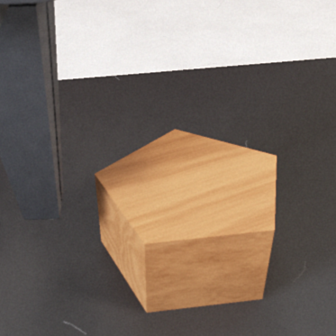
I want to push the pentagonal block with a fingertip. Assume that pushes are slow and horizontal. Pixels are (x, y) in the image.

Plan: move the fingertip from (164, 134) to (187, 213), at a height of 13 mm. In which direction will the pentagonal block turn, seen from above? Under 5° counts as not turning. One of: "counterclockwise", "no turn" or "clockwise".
no turn
